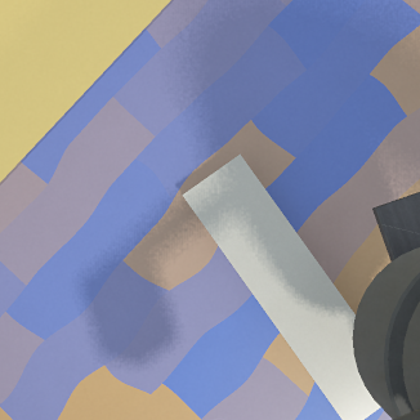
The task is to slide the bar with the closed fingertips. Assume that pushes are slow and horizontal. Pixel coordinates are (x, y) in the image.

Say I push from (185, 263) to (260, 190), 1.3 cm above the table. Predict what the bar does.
It slides, and turns clockwise by about 25° (seen from above).
